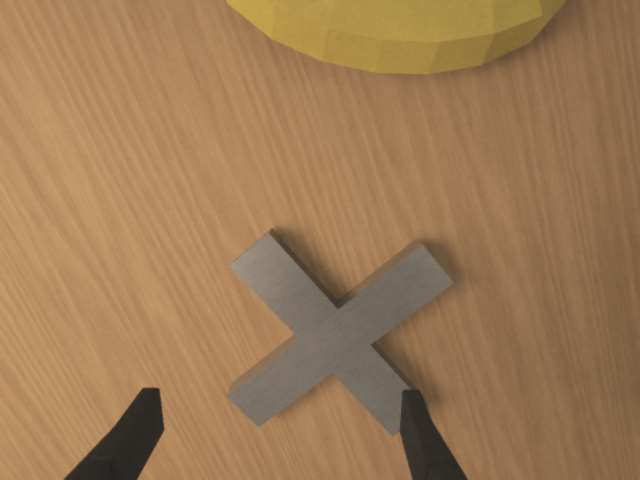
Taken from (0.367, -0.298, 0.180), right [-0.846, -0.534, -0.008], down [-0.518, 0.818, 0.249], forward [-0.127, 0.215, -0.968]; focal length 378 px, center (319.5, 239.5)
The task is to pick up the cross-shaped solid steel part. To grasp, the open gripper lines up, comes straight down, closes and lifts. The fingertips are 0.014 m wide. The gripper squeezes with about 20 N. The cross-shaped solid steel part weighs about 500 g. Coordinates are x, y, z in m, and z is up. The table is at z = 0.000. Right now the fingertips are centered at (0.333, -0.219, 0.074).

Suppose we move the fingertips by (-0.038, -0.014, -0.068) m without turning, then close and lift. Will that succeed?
No.

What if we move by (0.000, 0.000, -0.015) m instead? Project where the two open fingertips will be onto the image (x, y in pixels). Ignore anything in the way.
(179, 381) and (392, 382)

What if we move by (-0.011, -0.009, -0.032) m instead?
(228, 351) and (419, 353)

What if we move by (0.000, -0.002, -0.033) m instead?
(197, 351) and (387, 352)

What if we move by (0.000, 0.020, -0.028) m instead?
(169, 396) and (359, 398)

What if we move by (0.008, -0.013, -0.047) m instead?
(204, 305) and (382, 306)

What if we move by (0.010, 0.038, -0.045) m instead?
(146, 393) and (315, 394)

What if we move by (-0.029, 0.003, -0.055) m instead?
(260, 364) and (423, 365)
